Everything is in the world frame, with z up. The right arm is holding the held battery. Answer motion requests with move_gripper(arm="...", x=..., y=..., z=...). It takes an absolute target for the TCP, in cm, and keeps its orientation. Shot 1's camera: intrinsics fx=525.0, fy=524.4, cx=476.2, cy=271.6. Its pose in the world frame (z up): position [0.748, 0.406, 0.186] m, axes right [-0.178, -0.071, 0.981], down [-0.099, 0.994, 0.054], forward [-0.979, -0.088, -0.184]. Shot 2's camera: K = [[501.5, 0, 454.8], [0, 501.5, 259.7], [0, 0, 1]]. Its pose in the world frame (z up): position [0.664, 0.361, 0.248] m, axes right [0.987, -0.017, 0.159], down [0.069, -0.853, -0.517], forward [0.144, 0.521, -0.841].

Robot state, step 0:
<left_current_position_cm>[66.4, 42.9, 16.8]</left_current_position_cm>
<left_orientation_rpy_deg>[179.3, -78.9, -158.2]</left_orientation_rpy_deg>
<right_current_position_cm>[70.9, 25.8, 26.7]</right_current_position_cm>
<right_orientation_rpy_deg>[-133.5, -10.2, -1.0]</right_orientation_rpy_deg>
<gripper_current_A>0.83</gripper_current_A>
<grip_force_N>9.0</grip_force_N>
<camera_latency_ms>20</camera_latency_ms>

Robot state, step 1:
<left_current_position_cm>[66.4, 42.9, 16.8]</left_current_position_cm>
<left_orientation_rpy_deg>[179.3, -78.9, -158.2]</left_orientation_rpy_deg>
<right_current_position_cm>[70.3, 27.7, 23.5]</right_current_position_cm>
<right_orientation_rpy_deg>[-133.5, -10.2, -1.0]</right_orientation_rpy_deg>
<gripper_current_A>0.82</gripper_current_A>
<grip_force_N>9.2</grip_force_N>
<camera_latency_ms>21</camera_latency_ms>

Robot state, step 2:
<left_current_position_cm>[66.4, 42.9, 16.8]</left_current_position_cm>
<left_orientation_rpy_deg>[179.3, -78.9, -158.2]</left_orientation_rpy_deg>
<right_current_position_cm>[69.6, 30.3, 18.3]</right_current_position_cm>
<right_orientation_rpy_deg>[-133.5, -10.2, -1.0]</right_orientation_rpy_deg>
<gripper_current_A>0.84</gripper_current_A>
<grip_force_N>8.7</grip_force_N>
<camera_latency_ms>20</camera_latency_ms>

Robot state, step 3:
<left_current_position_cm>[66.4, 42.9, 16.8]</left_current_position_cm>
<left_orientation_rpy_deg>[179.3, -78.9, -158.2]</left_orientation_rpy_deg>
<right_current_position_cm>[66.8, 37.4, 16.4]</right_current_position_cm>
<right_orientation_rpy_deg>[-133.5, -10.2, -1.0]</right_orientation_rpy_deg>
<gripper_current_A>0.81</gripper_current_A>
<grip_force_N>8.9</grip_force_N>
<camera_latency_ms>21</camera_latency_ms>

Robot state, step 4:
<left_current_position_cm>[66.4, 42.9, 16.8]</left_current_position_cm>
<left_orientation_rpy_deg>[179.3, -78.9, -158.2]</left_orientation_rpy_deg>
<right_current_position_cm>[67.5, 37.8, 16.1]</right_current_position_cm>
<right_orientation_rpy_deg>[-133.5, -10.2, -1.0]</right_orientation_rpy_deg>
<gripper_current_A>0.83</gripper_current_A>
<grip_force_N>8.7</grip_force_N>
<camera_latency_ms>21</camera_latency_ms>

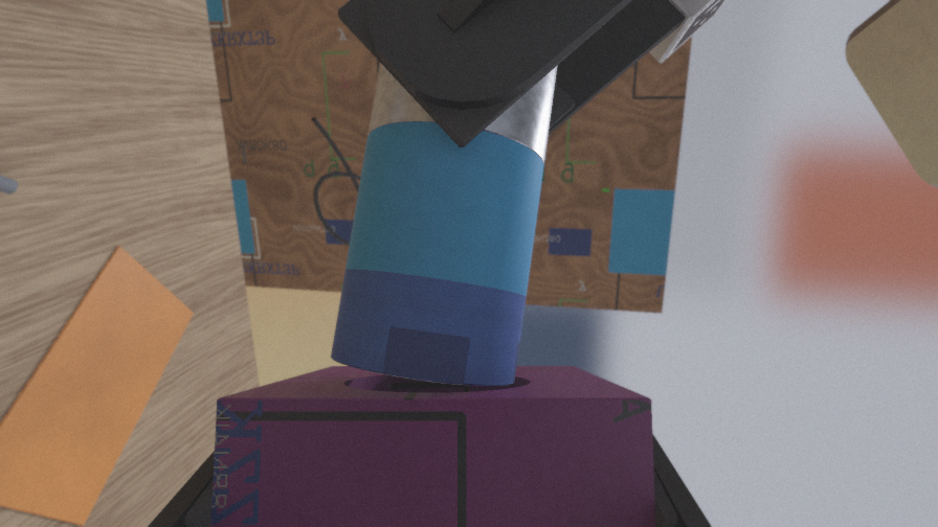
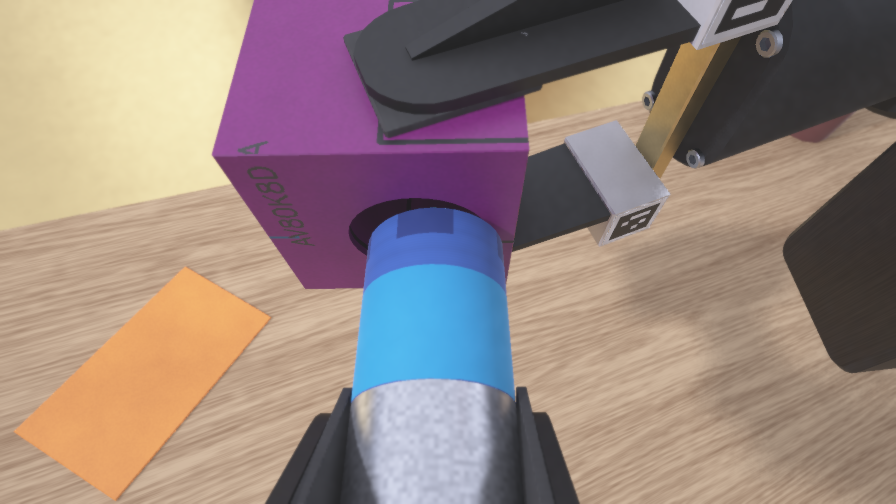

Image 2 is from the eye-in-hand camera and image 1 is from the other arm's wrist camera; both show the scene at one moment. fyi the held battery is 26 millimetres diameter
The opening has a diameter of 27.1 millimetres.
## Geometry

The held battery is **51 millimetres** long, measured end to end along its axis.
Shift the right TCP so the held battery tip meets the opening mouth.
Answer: move_gripper(arm="right", x=67.2, y=38.0, z=16.2)
